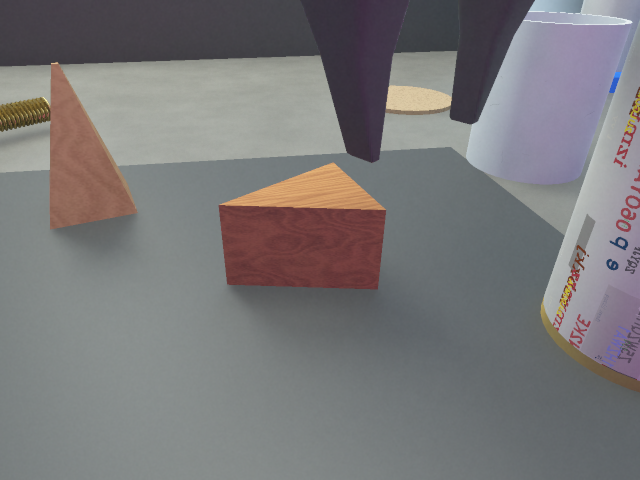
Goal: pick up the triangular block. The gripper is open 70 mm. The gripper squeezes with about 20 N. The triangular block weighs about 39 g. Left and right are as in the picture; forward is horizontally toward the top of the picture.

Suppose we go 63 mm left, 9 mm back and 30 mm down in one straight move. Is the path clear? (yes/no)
no
